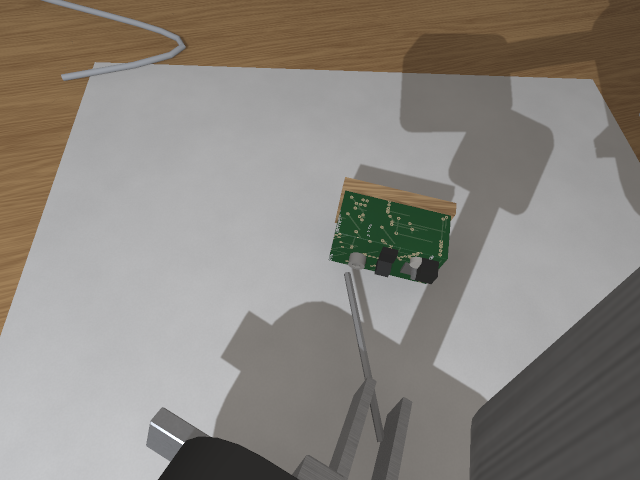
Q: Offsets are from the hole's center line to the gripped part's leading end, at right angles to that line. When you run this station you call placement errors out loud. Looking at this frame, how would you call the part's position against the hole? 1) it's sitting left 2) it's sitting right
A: 1
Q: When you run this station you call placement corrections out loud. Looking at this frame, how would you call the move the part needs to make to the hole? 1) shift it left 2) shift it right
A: 2
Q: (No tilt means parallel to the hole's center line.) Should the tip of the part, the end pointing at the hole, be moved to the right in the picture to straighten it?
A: Yes
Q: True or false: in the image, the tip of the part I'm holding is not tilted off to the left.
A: False
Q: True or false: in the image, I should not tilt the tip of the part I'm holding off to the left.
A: True
